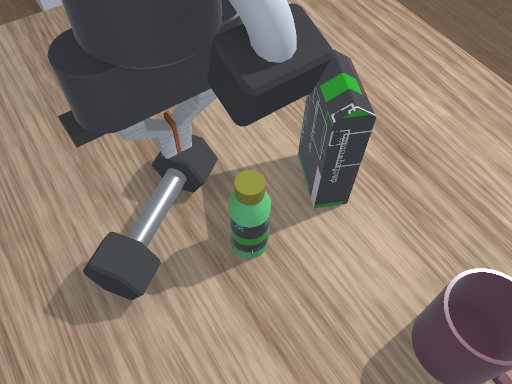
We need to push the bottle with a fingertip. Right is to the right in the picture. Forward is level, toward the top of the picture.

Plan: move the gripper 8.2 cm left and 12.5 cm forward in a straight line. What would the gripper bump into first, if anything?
Nothing
